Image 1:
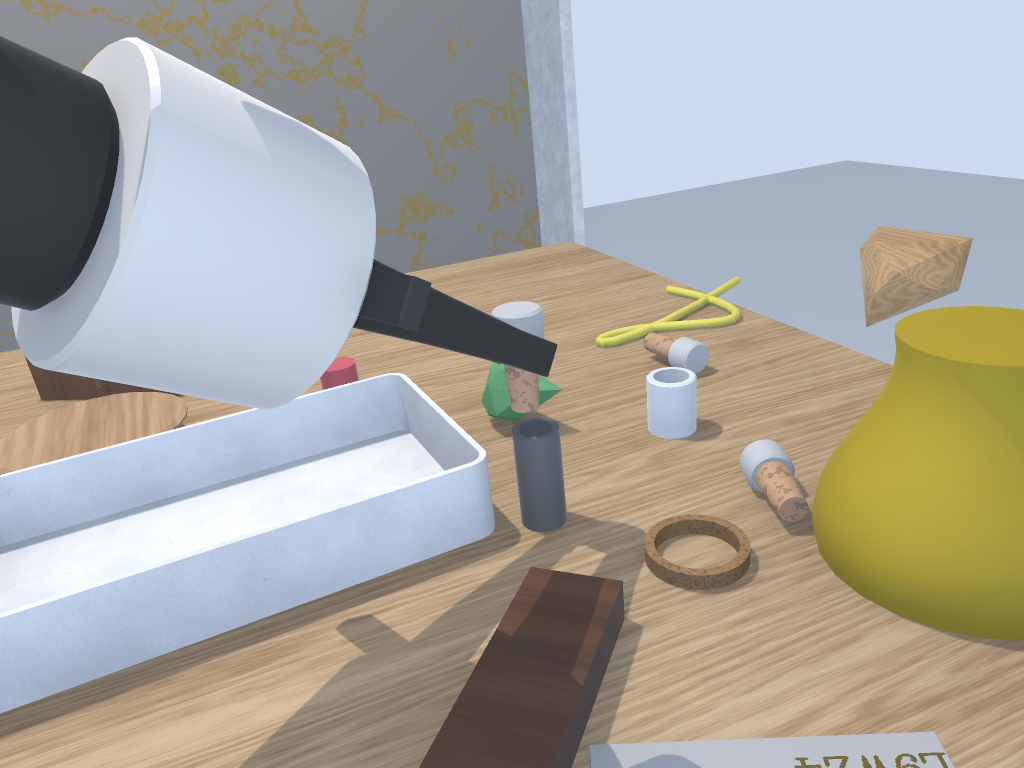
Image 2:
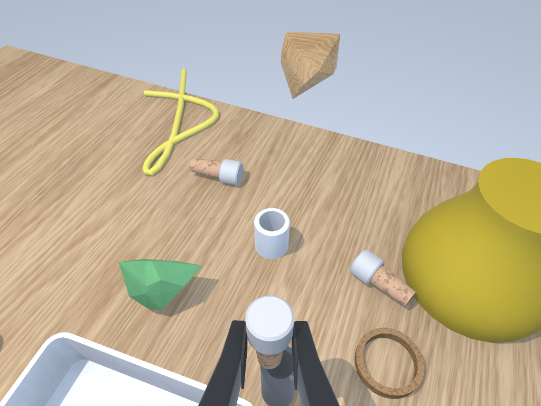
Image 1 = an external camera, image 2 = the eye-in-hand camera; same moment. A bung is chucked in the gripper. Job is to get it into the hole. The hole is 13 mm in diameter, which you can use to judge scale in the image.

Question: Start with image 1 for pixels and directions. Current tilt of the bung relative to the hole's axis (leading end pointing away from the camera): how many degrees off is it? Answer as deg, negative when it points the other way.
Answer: -0.9

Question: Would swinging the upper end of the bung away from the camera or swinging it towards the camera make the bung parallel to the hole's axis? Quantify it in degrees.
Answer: Towards, 0.9°

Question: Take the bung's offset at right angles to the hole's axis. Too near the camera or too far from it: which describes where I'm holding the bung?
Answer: Too far from it.

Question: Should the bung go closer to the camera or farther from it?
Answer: Closer

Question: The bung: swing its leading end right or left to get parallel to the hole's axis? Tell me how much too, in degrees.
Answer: Right, 0.9°

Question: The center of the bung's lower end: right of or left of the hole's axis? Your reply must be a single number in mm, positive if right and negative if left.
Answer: -3

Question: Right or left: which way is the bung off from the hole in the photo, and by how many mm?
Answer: Left, 3 mm

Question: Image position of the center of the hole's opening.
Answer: (535, 428)

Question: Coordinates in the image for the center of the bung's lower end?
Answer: (525, 406)

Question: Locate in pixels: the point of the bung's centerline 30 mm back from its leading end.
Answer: (518, 329)

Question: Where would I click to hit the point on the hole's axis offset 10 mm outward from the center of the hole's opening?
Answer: (533, 403)

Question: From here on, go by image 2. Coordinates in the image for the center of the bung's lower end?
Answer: (269, 356)

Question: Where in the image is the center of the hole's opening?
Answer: (280, 363)

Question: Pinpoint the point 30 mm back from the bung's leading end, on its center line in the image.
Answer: (269, 325)

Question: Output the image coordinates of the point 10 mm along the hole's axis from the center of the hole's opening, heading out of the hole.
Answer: (280, 355)

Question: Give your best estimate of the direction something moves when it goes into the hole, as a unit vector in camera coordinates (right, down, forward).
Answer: [0.00, 0.66, 0.76]

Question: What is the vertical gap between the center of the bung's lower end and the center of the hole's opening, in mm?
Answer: 7 mm

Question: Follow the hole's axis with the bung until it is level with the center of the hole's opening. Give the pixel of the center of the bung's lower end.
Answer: (269, 362)

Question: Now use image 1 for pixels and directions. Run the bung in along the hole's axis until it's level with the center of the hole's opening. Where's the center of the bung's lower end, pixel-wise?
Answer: (527, 424)
